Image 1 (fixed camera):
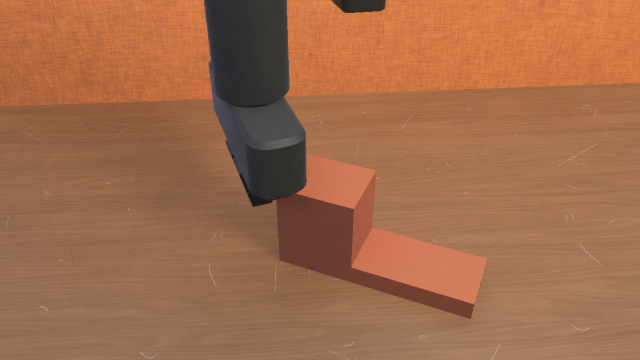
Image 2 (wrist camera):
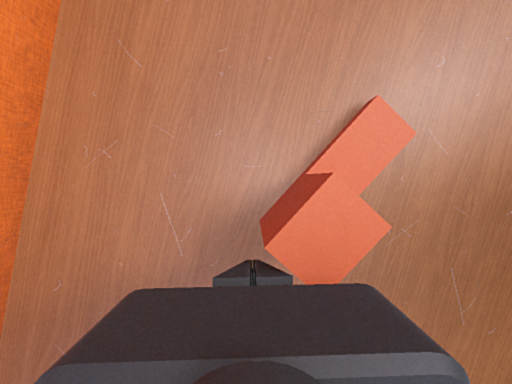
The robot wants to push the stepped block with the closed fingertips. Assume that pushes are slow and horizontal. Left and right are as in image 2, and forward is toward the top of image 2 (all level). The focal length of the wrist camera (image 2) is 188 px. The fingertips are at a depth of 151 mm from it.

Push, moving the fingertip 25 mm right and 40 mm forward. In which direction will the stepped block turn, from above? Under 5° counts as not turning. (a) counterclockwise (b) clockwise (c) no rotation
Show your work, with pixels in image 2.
The push goes from [252, 268] to [284, 219].
In image 2, it goes mostly up.
The center of mass is at [322, 203].
The push's line passes left of the center of mass.
Pushing up, left of the center of mass, turns it clockwise.
Answer: b
